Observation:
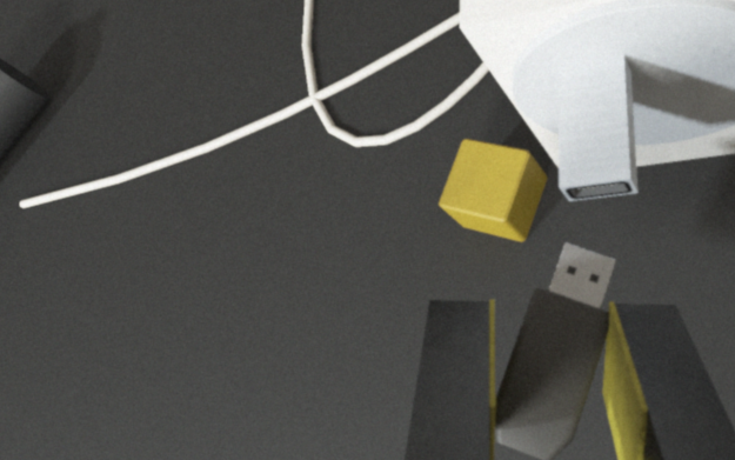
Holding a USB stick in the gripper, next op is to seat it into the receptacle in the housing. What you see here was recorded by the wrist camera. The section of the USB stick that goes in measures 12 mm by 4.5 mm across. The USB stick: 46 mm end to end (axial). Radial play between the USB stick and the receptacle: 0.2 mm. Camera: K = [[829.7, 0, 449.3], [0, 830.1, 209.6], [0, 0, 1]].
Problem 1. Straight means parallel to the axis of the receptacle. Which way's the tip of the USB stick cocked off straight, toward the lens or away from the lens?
Toward

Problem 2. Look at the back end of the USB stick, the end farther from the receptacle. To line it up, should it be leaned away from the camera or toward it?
Toward it

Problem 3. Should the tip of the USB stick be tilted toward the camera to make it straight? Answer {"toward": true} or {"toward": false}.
{"toward": false}

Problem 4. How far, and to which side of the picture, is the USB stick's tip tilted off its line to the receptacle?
20° to the right

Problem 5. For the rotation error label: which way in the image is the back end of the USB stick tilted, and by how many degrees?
Left, 20°

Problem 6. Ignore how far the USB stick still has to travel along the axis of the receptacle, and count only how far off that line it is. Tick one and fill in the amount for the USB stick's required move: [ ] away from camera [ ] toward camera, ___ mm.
Toward camera, 3 mm

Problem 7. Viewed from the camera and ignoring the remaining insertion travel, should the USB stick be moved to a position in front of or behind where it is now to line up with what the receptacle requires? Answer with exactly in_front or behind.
in_front

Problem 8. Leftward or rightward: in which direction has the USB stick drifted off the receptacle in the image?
Leftward

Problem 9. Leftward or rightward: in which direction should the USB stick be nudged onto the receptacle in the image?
Rightward
